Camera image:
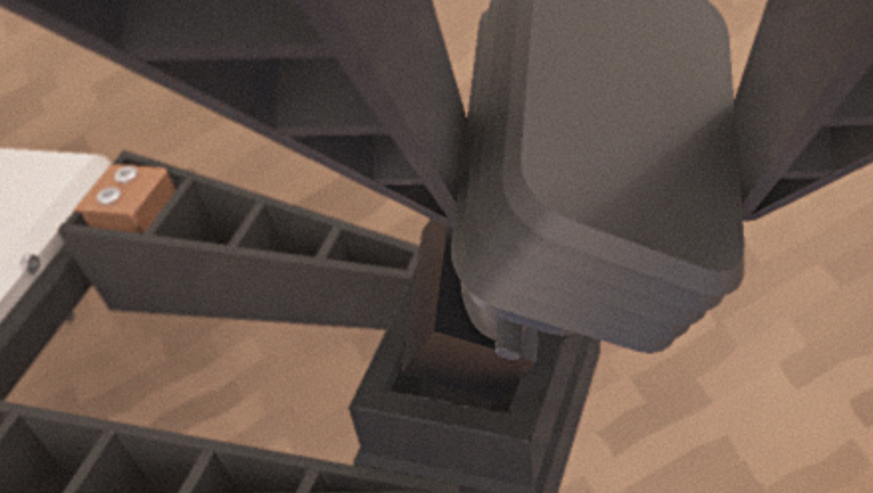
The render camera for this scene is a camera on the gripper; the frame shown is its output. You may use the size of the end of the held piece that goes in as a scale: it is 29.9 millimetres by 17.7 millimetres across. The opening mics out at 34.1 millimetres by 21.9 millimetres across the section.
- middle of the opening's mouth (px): [476, 327]
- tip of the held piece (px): [455, 317]
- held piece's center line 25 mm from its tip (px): [516, 241]
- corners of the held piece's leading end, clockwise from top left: [420, 239], [504, 267], [493, 399], [401, 373]
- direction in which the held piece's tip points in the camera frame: [-0.46, 0.47, 0.76]
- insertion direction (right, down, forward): [0.03, 0.66, 0.75]
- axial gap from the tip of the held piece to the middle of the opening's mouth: 8 mm
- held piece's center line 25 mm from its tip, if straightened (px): [439, 212]
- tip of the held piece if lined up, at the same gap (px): [472, 298]
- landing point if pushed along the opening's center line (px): [460, 346]
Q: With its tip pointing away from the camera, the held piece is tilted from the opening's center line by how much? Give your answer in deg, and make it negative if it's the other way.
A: +14.3
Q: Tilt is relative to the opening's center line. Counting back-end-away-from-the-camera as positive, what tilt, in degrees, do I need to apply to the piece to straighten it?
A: 14.3 degrees
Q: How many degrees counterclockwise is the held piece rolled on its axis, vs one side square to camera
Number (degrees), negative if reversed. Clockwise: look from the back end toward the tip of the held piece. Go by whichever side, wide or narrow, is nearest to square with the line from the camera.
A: +26.1
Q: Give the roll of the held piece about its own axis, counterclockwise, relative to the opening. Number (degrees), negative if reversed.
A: +14.0
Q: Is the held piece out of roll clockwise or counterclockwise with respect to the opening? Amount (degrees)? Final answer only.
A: 14.0 deg counterclockwise
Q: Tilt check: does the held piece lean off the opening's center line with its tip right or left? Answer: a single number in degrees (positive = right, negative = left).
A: -26.9
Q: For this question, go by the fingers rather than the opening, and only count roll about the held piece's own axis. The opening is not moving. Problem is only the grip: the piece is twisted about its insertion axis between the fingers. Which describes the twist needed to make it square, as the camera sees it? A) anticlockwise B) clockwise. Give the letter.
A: A
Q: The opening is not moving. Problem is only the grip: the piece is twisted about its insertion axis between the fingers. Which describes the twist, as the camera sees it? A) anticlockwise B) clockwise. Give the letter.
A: B
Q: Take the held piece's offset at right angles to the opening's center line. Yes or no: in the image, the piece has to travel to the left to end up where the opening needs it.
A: No
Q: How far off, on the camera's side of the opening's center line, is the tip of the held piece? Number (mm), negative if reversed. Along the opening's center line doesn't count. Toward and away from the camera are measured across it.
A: +4
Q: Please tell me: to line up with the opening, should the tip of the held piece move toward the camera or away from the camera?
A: away
